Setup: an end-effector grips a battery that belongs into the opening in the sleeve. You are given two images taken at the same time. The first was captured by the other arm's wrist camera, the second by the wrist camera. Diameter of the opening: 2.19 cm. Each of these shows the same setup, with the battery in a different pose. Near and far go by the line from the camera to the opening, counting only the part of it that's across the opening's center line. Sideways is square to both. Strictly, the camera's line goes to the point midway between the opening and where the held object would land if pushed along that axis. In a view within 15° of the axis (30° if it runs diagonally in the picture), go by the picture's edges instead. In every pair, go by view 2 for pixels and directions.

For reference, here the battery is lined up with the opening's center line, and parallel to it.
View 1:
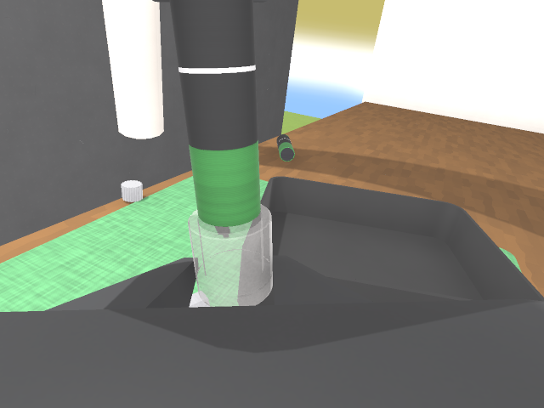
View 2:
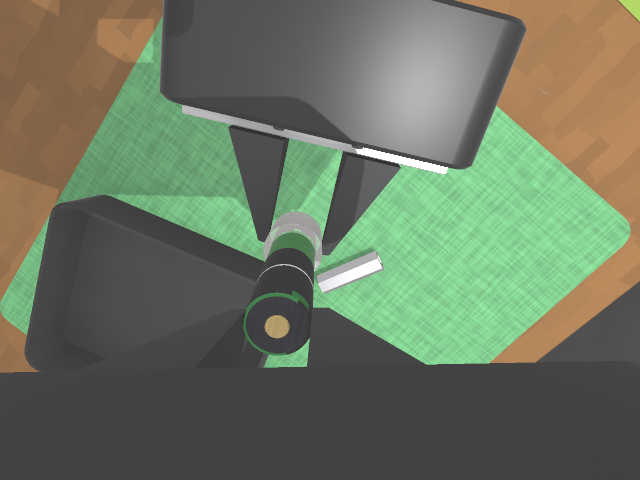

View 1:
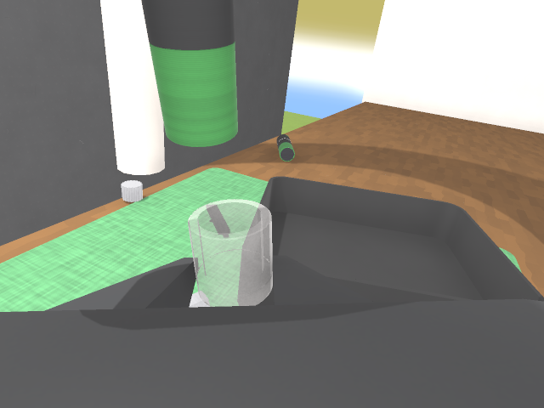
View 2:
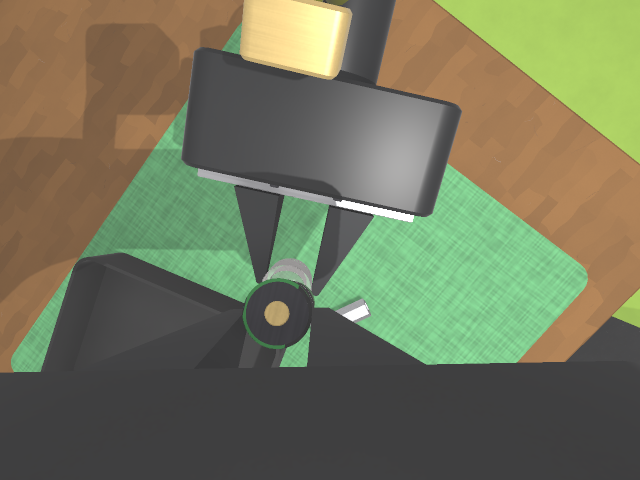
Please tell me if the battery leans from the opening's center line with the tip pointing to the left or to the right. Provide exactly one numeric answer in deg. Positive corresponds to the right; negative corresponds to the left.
0
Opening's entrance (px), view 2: (285, 290)
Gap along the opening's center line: 29.7 mm

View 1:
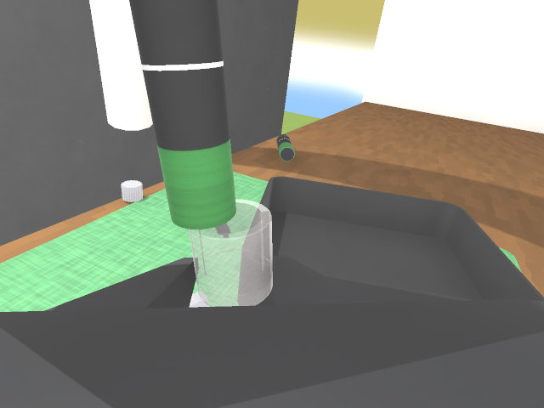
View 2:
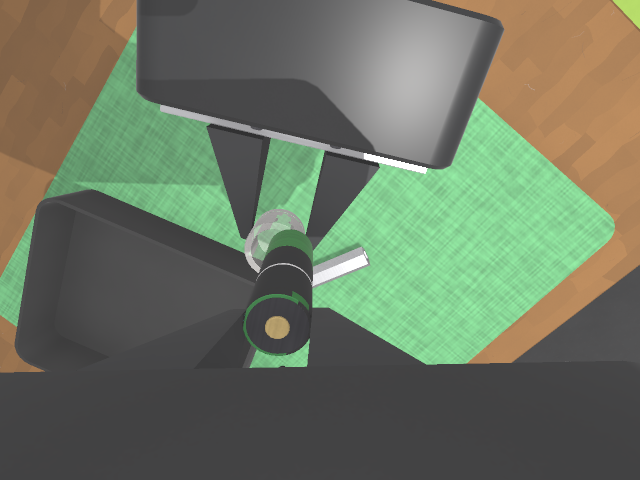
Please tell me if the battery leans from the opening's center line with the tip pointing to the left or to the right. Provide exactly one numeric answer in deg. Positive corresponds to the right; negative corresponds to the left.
-1
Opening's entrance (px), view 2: (273, 250)
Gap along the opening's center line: 3.0 mm

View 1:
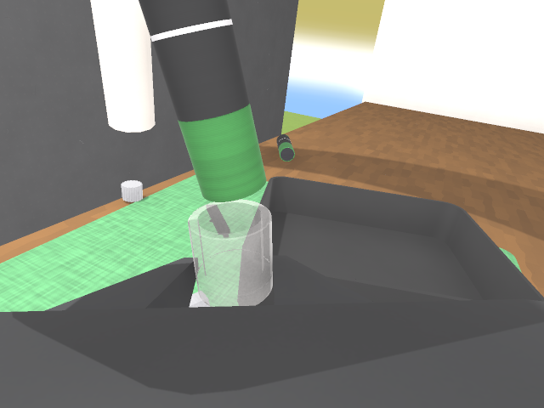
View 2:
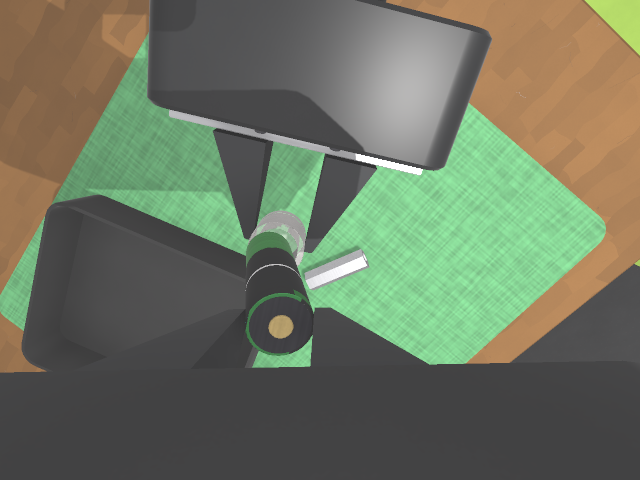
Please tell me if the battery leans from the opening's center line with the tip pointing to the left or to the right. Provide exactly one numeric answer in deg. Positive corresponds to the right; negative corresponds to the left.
-10
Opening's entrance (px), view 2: (275, 249)
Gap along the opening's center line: 11.6 mm
